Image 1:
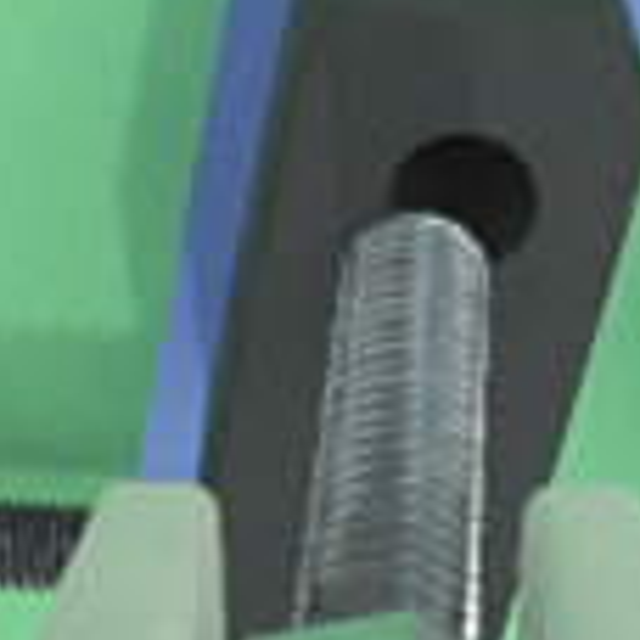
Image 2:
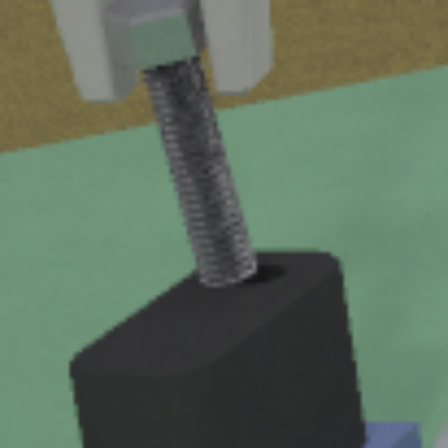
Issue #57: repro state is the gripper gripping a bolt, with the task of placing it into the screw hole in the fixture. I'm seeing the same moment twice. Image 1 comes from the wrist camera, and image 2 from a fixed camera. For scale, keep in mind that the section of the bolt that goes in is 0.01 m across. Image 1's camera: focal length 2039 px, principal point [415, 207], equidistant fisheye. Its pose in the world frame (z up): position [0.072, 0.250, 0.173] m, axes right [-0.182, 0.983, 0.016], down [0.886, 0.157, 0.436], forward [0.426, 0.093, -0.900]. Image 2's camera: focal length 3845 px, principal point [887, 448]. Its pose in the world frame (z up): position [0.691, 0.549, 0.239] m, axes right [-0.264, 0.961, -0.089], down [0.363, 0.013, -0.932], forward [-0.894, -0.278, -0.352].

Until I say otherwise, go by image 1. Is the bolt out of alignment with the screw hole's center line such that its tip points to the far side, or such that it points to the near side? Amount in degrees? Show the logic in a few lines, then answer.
If it were straight, the bolt would be seen about 28° from end-on
It's seen about 35° from end-on
Its back end leans 35 - 28 = 7° to the far side, so its tip points to the near side
Answer: 7 degrees to the near side

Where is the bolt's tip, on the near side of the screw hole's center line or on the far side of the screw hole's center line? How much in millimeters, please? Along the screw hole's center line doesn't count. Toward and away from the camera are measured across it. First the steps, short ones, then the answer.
Image 1: tip at [415, 270], screw hole at [462, 203]
Image 2: tip at [229, 274], screw hole at [254, 274]
Let g be the gap along the axis, d the offset away from image 1's camera, and s the offset to the right in image 1
s ≈ -3.4 mm
In image 1 it looks 4.3 mm out along the axis: 0.44 g + 0.9 d + 0.03 s = 4.3
In image 2 it looks 0.7 mm out along the axis: 0.96 g - 0.28 d - 0.07 s = 0.7
Solving: g = 1.7 mm, d = 4.1 mm
Answer: 4.1 mm to the far side

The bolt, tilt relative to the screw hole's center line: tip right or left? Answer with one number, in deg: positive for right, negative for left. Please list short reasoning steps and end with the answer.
Tip at [415, 270]
30 mm back along its center line: [389, 576]
If it were straight, that would be at [424, 520]
The difference has a component of 39.8 px left
At about 17.88 px/mm, that's 39.8 / 17.88 = 2.2 mm
Its back end leans asin(2.2 / 30) = 4° that way, so its tip points right
Answer: +4
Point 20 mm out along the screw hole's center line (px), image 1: [474, 350]
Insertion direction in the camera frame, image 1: [-0.02, -0.44, 0.90]
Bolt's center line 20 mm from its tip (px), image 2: [199, 166]
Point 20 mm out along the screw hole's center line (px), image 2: [237, 160]
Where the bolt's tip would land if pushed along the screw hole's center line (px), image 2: [230, 283]
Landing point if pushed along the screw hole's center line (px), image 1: [415, 258]

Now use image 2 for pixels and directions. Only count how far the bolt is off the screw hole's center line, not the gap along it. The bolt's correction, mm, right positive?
4.2 mm
